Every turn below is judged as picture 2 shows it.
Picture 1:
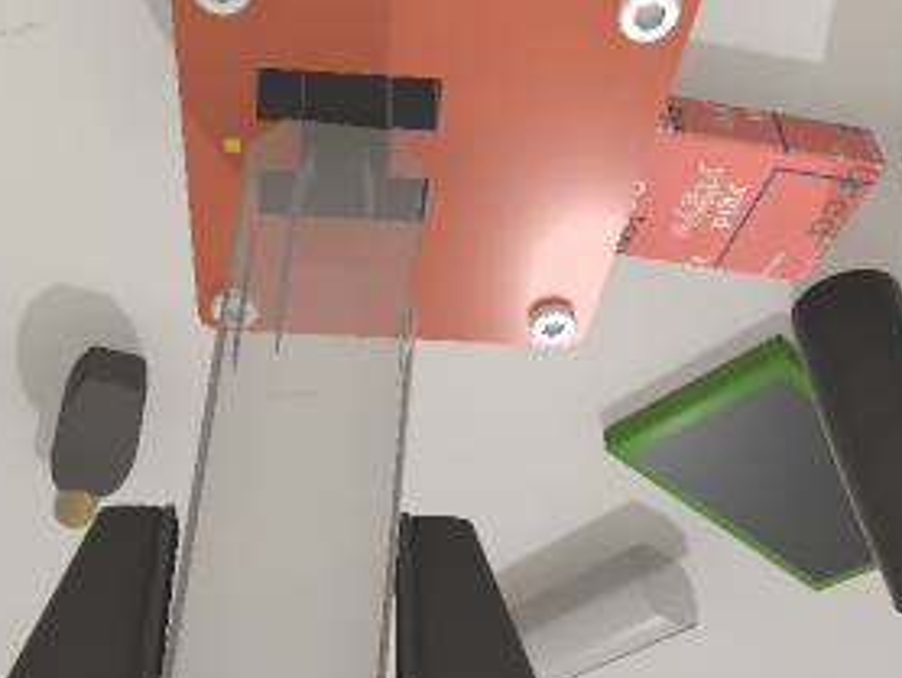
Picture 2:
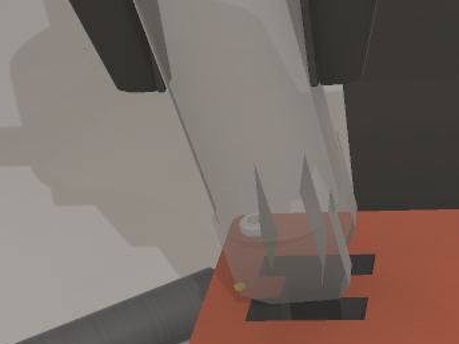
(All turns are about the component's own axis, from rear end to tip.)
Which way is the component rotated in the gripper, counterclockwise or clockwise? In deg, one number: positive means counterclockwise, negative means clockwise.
1
